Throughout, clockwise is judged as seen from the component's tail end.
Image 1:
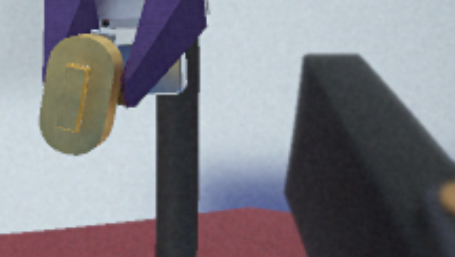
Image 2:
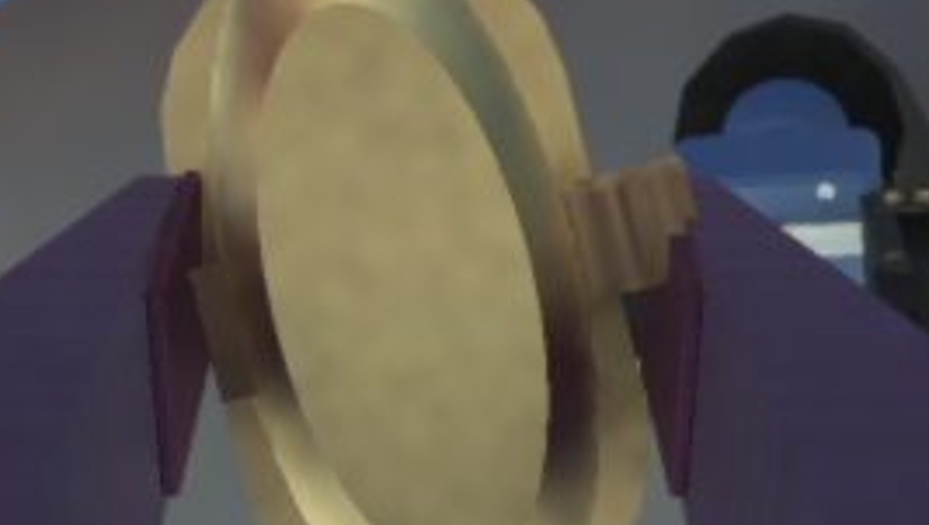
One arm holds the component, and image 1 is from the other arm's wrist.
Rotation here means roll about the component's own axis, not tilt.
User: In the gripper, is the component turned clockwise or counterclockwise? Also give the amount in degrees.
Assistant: Counterclockwise, 13.9°
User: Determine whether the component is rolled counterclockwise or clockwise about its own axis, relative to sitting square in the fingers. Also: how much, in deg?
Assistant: Counterclockwise, 13.9°
